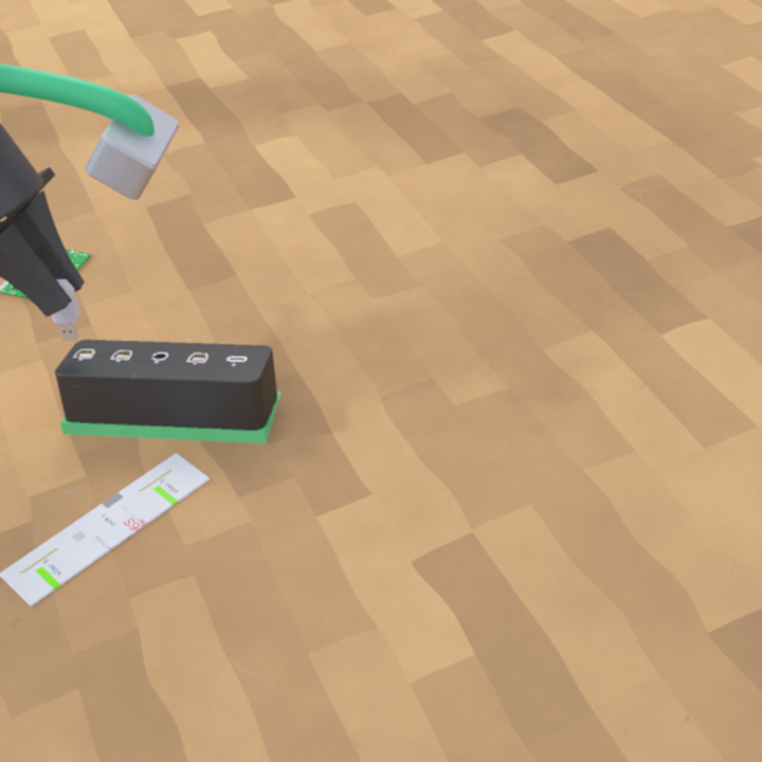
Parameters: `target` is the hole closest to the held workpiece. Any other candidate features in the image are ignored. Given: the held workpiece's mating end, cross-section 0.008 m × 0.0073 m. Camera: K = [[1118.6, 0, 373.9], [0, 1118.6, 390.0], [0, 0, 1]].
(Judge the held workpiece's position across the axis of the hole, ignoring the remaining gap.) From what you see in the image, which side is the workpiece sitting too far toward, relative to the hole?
The left
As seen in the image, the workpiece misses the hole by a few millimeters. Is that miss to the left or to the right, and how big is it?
To the left, 5 mm
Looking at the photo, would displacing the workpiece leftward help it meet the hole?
No
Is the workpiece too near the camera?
Yes
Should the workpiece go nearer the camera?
No
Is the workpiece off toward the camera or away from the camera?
toward the camera
